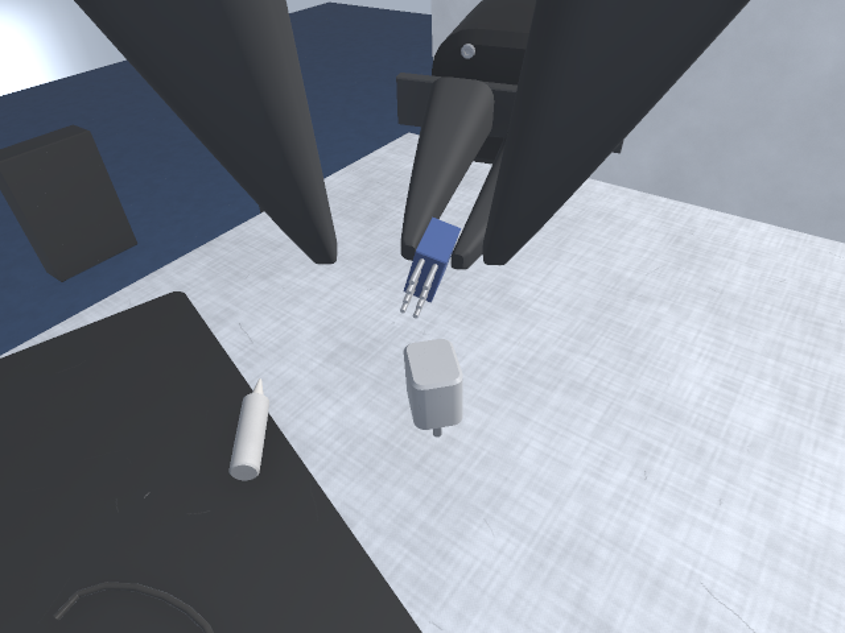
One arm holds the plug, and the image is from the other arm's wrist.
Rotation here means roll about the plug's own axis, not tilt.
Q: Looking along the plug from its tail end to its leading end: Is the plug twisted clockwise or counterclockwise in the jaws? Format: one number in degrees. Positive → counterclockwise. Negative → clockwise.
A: 15
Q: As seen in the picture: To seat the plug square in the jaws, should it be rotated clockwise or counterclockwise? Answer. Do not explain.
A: Counterclockwise
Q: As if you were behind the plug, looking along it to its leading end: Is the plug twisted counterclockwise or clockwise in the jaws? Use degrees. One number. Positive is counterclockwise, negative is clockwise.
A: 15
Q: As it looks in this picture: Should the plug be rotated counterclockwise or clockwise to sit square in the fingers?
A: Counterclockwise
